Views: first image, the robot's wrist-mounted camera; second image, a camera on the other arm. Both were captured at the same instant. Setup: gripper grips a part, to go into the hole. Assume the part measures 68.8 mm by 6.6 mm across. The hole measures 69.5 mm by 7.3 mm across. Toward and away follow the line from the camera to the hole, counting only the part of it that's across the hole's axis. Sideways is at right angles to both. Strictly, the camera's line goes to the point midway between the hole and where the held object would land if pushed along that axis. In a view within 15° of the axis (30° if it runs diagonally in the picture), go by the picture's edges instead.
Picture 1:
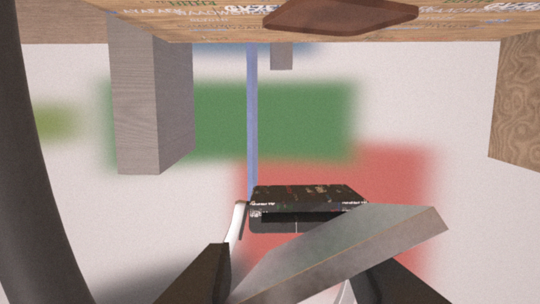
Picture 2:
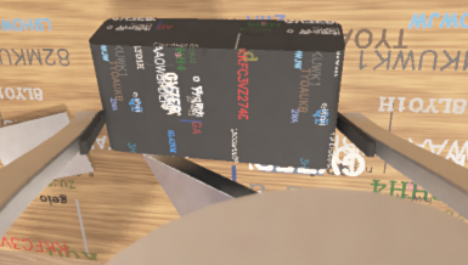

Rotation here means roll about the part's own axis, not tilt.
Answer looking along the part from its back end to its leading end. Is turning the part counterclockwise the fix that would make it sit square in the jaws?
No
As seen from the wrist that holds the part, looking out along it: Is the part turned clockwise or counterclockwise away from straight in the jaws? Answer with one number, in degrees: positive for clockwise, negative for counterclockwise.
-24.8
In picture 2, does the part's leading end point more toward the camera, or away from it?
Toward
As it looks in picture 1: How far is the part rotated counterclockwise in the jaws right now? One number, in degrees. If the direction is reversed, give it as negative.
24.8
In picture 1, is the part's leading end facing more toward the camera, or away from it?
Away
